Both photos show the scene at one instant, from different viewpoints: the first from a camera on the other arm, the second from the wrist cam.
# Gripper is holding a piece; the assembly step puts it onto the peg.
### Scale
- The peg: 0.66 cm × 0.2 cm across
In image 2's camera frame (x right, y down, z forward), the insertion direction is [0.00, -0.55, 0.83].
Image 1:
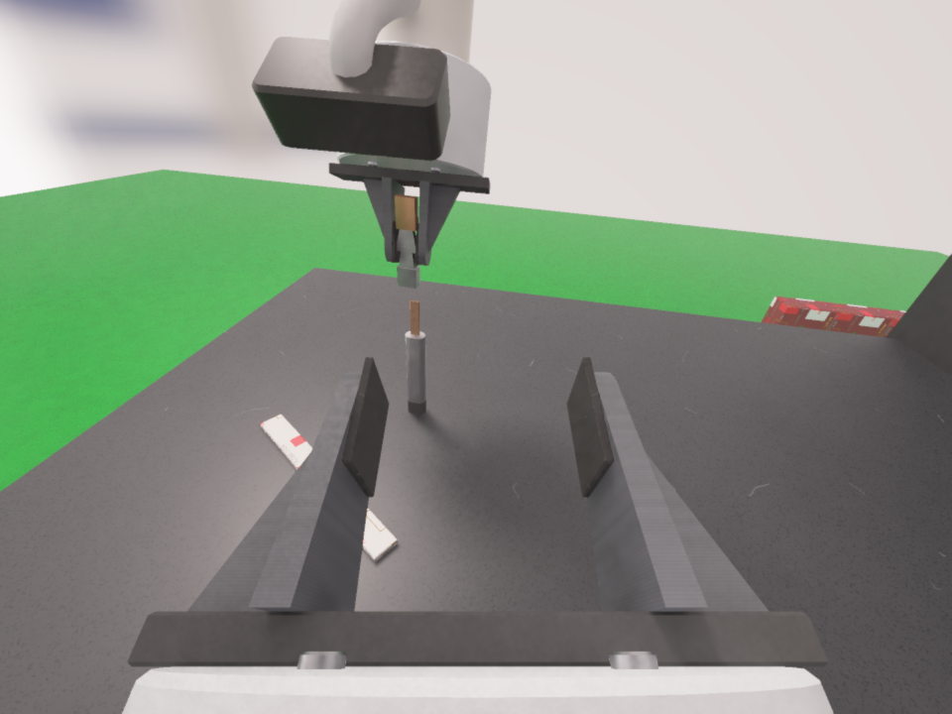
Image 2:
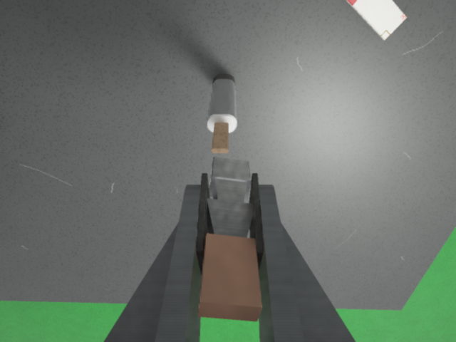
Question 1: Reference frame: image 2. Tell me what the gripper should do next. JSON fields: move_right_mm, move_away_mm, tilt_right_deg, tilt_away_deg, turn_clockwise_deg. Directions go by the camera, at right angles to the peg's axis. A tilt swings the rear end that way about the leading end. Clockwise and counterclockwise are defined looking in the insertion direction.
{"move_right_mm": -3.7, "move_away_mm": -1.1, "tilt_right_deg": 0, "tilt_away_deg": 0, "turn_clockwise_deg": -9}
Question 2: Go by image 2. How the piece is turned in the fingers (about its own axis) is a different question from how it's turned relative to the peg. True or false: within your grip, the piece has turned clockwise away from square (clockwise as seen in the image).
True
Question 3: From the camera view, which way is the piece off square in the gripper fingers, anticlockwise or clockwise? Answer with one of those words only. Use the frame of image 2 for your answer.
clockwise
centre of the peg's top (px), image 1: (414, 301)
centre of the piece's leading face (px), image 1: (409, 285)
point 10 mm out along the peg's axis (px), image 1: (414, 286)
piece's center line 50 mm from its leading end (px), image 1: (406, 202)
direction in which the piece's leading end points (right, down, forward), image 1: [-0.07, 0.83, 0.56]
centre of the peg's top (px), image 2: (220, 150)
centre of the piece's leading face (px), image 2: (229, 168)
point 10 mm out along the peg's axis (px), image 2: (219, 164)
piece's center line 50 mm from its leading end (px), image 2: (229, 297)
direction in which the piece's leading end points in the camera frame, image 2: [0.00, -0.55, 0.83]
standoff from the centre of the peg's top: 10.4 mm
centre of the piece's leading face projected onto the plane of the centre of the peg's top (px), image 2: (229, 153)
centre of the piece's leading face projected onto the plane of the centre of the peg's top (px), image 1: (409, 299)
